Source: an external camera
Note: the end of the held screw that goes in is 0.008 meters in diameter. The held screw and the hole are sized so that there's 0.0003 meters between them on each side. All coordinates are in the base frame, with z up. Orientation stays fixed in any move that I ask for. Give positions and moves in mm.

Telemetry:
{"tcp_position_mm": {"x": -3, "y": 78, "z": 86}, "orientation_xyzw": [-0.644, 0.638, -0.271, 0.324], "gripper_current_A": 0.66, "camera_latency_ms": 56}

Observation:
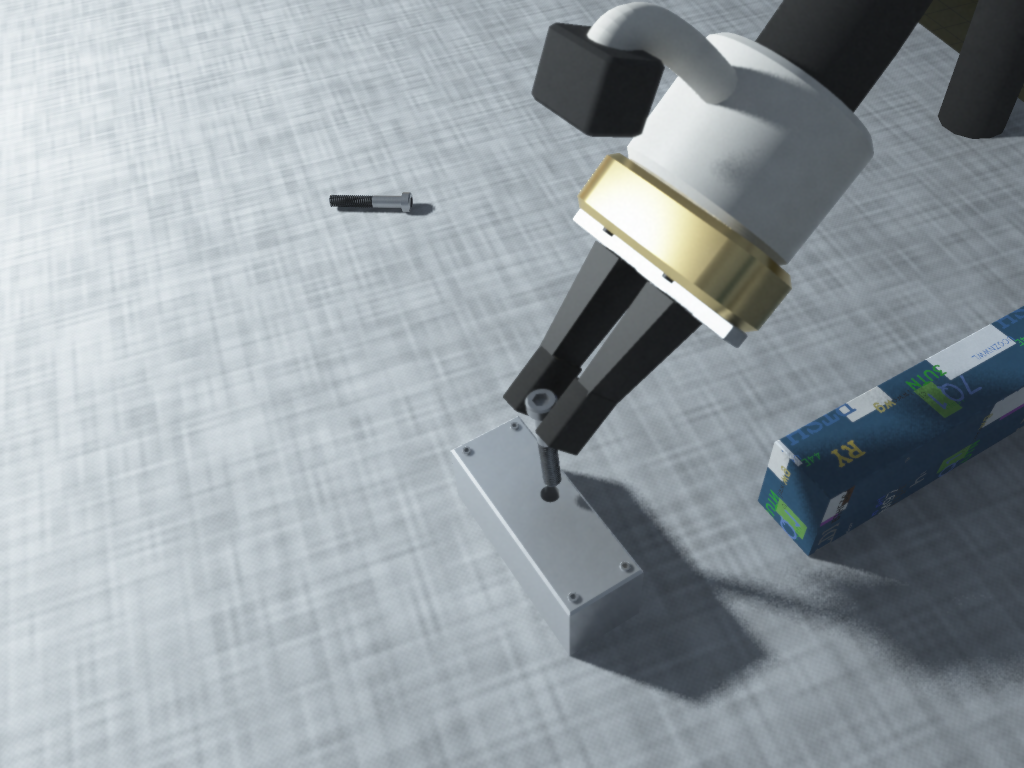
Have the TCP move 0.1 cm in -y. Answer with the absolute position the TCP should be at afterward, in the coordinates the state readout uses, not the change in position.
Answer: {"x": -3, "y": 77, "z": 86}
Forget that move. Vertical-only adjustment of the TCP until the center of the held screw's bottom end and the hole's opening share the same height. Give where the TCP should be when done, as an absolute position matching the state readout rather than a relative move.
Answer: {"x": -3, "y": 78, "z": 76}
